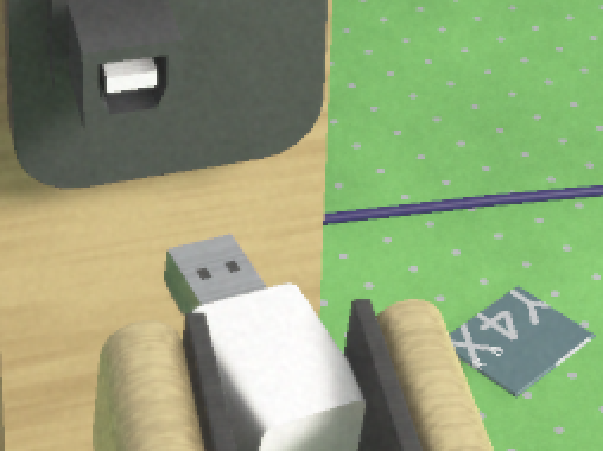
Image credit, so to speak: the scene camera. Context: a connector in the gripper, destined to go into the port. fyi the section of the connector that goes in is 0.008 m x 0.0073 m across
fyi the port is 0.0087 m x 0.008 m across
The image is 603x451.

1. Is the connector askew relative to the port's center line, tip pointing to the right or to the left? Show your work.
Tip at x=195, y=264
30 mm back along its center line: x=305, y=439
If it were straight, that would be at x=253, y=446
The difference has a component of 52.0 px to the right
At about 9.84 px/mm, that's 52.0 / 9.84 = 5.3 mm
Its tail end leans asin(5.3 / 30) = 10° that way, so its tip points to the left
=> Left

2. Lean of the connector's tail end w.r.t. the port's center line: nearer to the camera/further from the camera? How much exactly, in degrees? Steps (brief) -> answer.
Tip at x=195, y=264
30 mm back along its center line: x=305, y=439
If it were straight, that would be at x=253, y=446
The difference has a component of 17.2 px further from the camera
At about 6.77 px/mm, that's 17.2 / 6.77 = 2.5 mm
Its tail end leans asin(2.5 / 30) = 5° that way, so its tip points nearer to the camera
=> Further, 5°

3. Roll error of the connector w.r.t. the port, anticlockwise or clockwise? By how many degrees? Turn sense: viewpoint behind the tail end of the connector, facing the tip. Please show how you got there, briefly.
Across its tip, its midline runs from x=163, y=272 to x=227, y=256
Matched to the port, that would run from x=163, y=275 to x=227, y=254
So it's rolled about 5° clockwise
=> Clockwise, 5°

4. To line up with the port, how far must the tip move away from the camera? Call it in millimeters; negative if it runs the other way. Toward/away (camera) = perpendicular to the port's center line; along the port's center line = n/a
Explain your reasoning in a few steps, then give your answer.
Tip at x=195, y=264, port at x=133, y=85
Gap along the axis ≈ 32.7 mm
Pushed straight in, it lands at x=144, y=107
Its miss has a component of 23.9 px further from the camera
Scale that way ≈ 6.19 px/mm
Offset = 23.9 / 6.19 = 3.9 mm
=> -3.9
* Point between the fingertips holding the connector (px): x=269, y=373
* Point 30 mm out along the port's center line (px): x=178, y=227
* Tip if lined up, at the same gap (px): x=183, y=242
